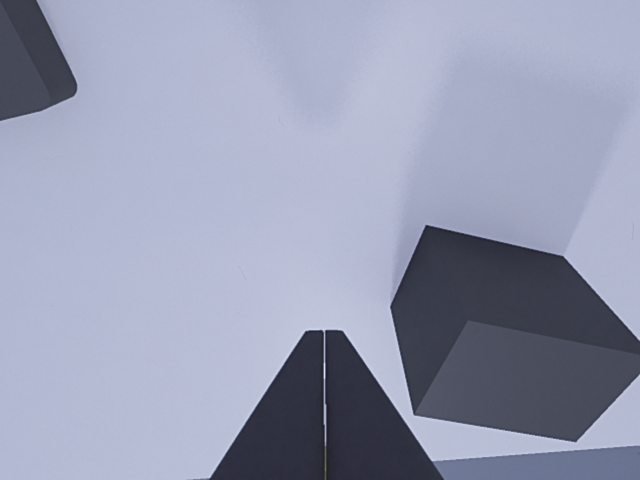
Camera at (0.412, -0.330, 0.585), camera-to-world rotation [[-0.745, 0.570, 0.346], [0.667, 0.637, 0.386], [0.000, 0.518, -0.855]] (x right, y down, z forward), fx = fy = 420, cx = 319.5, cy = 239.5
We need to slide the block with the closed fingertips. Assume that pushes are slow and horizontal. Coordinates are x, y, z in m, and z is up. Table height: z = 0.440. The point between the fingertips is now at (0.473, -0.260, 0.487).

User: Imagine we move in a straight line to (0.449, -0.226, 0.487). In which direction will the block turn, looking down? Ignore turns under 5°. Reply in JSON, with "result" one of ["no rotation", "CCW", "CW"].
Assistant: {"result": "no rotation"}

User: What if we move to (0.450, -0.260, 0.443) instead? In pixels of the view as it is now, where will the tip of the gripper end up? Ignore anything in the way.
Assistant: (367, 222)

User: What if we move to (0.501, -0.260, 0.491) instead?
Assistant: (260, 382)

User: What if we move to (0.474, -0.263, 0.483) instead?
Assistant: (315, 319)

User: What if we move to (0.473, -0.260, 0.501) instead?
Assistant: (324, 367)
